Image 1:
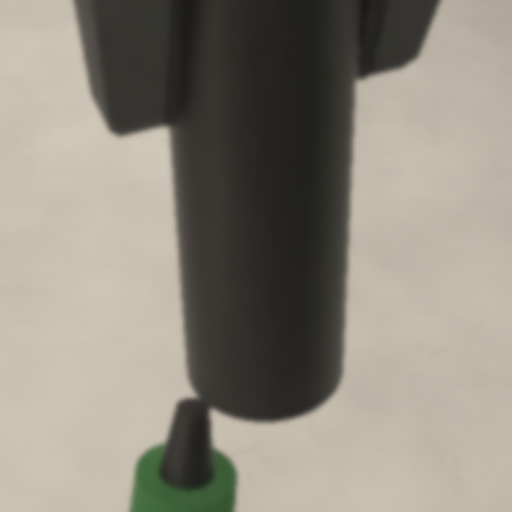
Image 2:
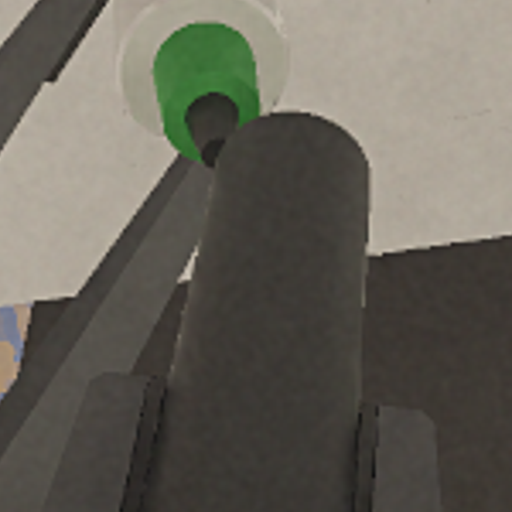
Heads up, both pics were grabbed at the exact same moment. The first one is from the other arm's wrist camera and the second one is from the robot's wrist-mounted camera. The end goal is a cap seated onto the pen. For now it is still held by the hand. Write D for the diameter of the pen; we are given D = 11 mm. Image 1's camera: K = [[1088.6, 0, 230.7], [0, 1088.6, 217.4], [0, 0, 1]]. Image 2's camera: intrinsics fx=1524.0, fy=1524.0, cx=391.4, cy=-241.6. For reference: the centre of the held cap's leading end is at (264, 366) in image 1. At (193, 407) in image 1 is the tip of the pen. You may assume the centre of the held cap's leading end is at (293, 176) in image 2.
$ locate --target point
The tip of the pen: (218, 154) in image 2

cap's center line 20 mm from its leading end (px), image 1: (262, 192)
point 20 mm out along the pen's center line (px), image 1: (213, 213)
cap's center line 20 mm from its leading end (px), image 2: (273, 321)
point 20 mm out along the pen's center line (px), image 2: (237, 271)
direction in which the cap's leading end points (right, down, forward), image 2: [0.02, -0.34, 0.94]
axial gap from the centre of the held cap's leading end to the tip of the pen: 3.5 mm
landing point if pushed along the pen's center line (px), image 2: (288, 158)
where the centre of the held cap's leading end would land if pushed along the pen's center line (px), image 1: (260, 398)

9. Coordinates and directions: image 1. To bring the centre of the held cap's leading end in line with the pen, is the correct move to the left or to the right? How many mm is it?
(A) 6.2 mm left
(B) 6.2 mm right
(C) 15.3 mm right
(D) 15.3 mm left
A

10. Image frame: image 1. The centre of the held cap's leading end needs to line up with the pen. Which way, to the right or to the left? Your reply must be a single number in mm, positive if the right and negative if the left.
-6.2

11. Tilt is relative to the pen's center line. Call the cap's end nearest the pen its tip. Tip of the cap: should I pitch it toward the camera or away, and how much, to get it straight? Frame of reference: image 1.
Toward, 12°

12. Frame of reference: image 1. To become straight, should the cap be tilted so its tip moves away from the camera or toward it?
It should be tilted so its tip moves toward the camera.

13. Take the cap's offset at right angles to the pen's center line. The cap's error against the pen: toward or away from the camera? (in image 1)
Away

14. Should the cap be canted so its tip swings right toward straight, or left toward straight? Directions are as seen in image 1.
Left

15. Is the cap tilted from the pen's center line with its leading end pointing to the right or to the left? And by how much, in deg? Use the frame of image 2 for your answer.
13° right

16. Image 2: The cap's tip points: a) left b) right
b
